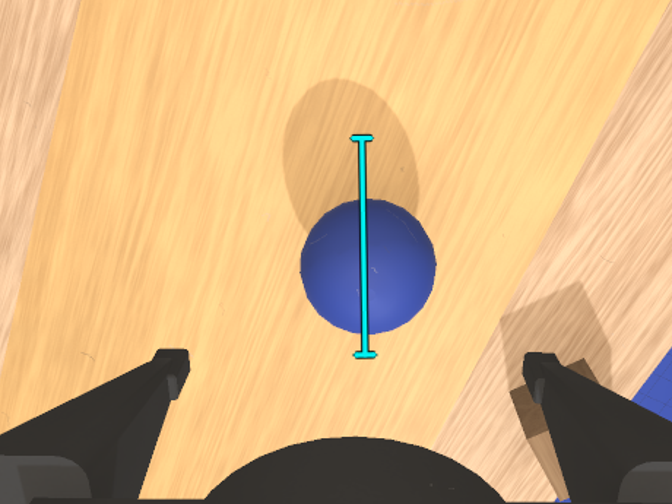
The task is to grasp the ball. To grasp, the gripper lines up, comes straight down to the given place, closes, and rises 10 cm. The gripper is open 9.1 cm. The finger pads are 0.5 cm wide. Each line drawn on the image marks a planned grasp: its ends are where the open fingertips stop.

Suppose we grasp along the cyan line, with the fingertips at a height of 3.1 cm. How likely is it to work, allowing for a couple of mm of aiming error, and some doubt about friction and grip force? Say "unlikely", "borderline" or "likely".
likely
